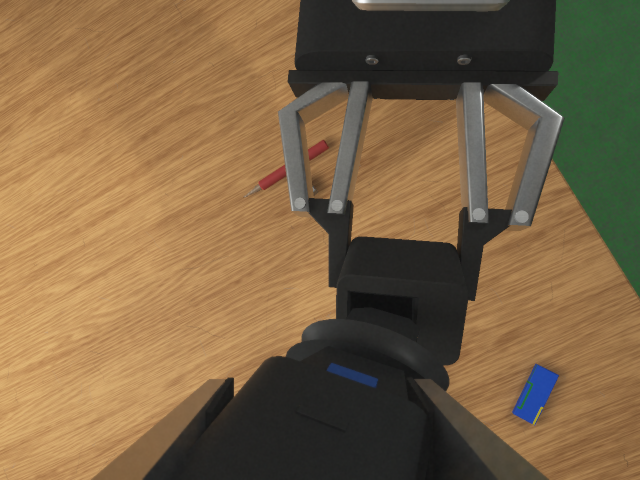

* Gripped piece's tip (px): [387, 323]
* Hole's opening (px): [381, 314]
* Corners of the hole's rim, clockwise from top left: [350, 293], [415, 299], [412, 336], [349, 329]
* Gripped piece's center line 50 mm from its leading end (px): [338, 431]
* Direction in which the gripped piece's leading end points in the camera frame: [0.37, -0.32, 0.87]
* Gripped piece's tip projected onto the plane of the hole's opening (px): [388, 316]
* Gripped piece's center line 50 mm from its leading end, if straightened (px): [377, 446]
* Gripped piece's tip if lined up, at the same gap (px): [380, 322]
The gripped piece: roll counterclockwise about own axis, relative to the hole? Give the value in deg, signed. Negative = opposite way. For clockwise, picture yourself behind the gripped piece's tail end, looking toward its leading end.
-6
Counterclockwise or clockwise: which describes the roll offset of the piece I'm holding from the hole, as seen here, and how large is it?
Clockwise, 6°.
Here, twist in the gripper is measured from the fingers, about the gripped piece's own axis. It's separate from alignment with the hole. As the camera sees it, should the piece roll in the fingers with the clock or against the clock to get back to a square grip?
against the clock
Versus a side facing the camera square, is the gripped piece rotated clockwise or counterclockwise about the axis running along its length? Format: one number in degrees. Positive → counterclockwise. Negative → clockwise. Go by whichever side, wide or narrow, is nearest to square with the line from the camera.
11
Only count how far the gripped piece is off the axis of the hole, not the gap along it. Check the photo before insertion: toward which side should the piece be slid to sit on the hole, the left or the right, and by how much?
The left, 2.4 mm
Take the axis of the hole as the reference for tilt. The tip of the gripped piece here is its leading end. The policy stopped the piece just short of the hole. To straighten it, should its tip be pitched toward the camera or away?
Its tip should be pitched toward the camera.
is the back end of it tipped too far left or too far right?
left
